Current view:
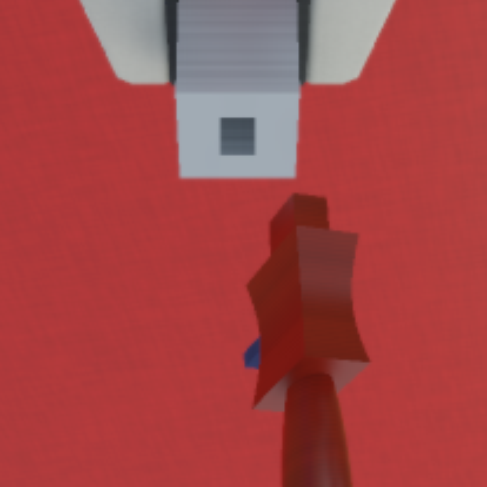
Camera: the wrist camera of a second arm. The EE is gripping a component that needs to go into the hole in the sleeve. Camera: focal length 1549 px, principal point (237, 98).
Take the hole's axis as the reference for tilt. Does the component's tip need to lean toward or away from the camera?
It needs to lean away from the camera.
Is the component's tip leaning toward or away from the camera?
It's leaning toward the camera.
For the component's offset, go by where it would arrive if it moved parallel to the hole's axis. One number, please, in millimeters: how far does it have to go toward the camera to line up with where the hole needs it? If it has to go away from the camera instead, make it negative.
-5.2 mm
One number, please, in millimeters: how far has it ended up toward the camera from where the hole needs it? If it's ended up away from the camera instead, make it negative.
+5.2 mm
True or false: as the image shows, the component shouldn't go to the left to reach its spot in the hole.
False
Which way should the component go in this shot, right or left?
It should go left.
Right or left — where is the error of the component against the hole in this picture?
Right
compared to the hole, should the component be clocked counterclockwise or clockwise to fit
counterclockwise
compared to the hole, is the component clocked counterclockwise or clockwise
clockwise
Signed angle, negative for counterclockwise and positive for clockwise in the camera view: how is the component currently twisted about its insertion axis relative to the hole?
19.7°
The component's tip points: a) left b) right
a
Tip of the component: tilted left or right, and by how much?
Left by 2.2°
